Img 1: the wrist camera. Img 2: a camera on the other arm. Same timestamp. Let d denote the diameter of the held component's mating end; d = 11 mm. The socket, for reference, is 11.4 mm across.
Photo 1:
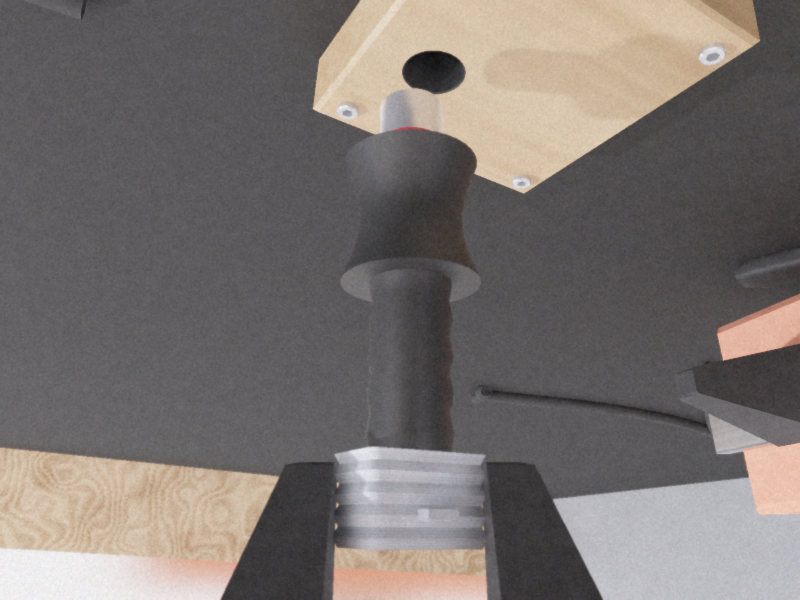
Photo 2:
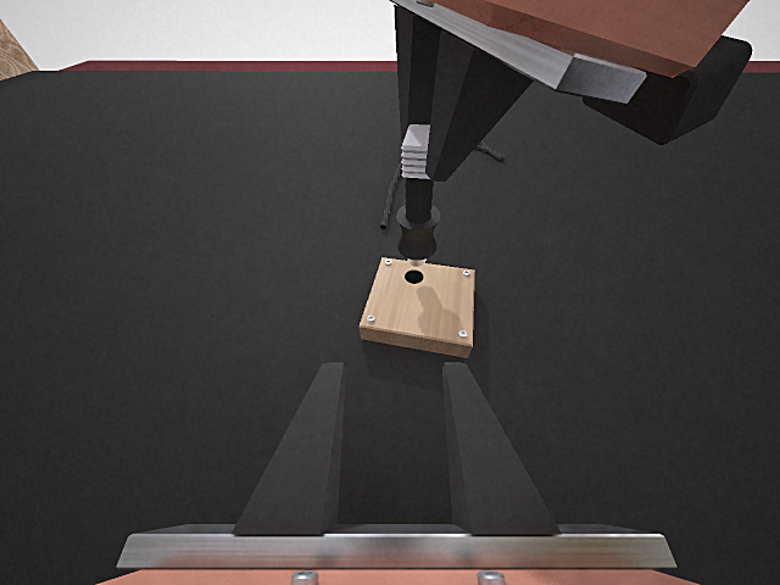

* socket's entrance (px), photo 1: [433, 73]
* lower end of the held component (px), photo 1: [411, 106]
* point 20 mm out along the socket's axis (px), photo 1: [429, 163]
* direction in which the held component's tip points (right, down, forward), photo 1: [0.01, -0.95, 0.32]
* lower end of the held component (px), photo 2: [416, 260]
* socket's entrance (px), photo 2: [414, 276]
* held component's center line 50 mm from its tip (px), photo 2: [419, 187]
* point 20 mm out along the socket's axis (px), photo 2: [415, 252]
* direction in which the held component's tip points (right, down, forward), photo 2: [0.05, 0.60, 0.80]
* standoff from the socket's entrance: 10.0 mm
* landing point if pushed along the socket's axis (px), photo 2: [415, 271]
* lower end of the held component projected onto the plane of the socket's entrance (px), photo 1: [414, 62]
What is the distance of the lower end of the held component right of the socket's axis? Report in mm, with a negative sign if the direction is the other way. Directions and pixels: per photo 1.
-3.8
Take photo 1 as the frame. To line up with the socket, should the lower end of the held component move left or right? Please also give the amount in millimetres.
right, 3.8 mm
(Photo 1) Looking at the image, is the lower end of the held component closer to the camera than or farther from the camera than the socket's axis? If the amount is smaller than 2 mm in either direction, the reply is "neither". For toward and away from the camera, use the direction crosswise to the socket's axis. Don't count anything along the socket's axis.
closer
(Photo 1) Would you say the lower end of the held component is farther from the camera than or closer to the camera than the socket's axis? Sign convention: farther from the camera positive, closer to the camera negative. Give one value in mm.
-2.7
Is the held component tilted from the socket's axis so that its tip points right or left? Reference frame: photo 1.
left
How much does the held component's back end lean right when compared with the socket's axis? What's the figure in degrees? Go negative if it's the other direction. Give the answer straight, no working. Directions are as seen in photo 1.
3
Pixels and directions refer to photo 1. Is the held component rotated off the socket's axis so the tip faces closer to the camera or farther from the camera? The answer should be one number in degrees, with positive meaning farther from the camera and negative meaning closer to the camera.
-3
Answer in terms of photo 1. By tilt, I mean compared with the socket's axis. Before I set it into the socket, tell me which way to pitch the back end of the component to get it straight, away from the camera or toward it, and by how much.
Toward the camera by 3°
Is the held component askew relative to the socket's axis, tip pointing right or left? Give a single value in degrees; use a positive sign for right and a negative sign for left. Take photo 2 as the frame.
2
